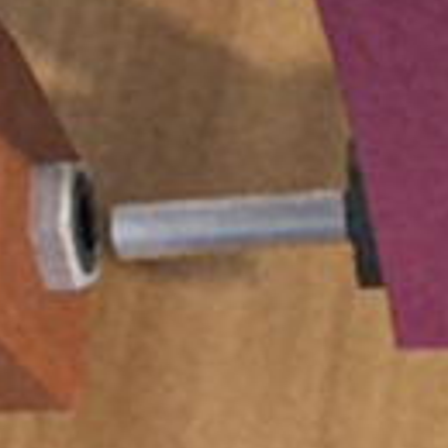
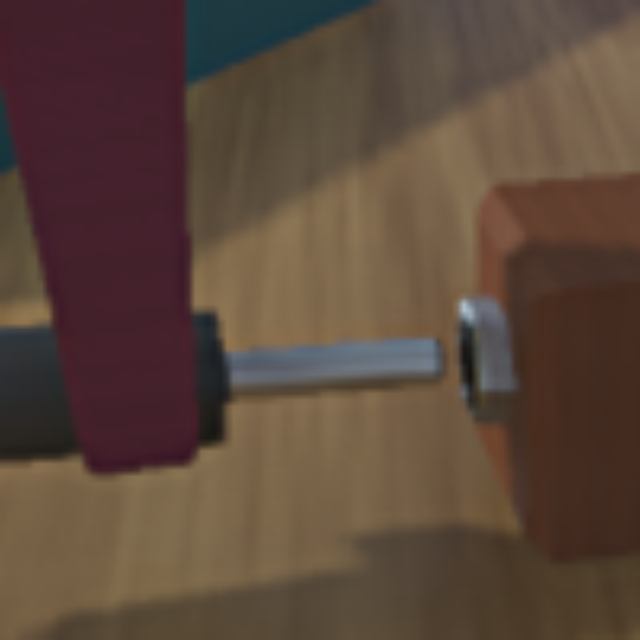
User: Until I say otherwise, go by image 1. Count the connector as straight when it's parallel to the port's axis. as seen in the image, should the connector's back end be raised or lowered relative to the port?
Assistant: it should be lowered.
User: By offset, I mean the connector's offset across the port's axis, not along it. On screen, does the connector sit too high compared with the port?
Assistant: No
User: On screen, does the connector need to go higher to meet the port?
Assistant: Yes
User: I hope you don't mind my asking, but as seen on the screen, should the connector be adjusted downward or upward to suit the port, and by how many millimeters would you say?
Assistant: Upward, 0.7 mm
